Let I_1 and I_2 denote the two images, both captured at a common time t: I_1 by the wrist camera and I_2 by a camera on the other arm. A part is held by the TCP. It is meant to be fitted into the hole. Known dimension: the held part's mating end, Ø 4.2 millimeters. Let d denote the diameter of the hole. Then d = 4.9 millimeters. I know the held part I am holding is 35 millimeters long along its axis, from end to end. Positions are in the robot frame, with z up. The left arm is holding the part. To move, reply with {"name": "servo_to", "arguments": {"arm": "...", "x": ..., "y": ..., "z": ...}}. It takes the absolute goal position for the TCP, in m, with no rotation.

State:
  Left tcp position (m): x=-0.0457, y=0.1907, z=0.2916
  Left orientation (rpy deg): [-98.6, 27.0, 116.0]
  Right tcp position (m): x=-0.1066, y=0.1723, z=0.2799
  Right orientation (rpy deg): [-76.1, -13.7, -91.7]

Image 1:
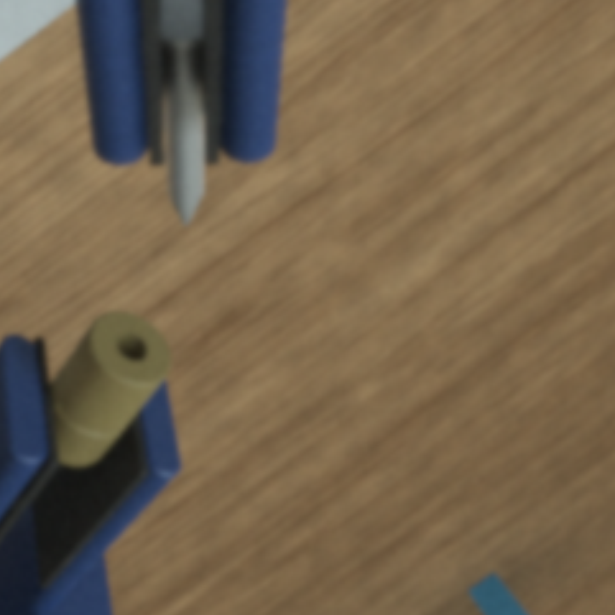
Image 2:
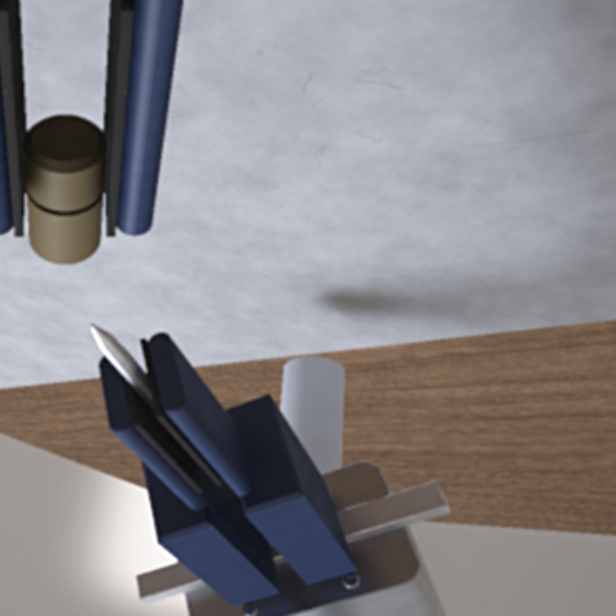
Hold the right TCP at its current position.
{"name": "servo_to", "arguments": {"arm": "right", "x": -0.1066, "y": 0.1723, "z": 0.2799}}
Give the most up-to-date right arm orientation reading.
[-76.1, -13.7, -91.7]
